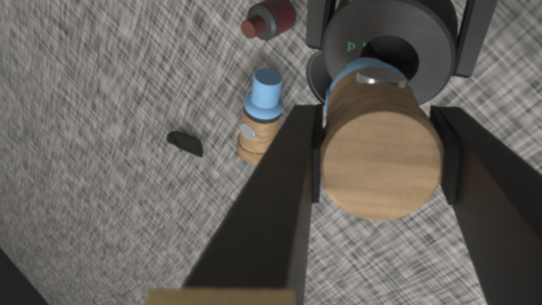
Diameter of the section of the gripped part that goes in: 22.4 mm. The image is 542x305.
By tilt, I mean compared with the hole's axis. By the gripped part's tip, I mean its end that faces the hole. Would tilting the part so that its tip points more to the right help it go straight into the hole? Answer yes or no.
yes
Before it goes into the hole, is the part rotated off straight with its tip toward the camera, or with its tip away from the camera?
It's rotated with its tip away from the camera.
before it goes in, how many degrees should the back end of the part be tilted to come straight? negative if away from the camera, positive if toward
-21°
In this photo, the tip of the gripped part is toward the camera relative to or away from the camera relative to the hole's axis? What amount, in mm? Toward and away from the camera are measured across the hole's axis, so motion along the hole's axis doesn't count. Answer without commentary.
4 mm away
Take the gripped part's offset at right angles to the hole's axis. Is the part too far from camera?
Yes
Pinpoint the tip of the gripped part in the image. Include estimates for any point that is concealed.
x=366, y=83
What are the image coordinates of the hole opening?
x=389, y=61
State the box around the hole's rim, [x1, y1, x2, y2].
[360, 35, 419, 86]
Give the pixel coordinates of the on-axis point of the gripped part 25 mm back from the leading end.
x=369, y=101
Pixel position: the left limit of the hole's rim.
x=360, y=53
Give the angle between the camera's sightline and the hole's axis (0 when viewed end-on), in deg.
32
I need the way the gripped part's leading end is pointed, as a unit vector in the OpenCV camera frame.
[0.02, -0.35, 0.94]
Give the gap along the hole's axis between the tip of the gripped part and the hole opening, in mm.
14
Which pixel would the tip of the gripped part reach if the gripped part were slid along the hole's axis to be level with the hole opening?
x=371, y=65
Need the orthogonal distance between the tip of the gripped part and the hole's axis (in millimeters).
8
